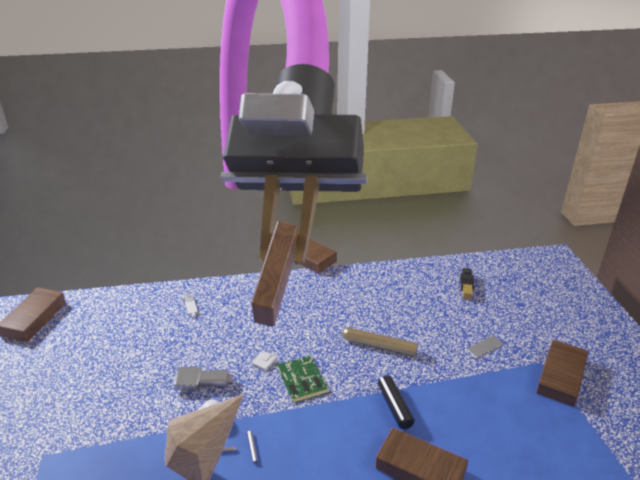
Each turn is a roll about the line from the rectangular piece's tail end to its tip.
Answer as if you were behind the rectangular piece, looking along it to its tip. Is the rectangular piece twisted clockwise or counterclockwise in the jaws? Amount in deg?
counterclockwise, 9 deg
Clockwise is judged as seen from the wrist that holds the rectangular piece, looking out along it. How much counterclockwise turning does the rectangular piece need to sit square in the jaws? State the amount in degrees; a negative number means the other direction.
-9
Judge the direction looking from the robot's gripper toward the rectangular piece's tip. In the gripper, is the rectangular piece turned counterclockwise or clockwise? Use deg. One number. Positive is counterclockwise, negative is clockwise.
+9
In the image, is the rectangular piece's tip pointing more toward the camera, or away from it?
toward
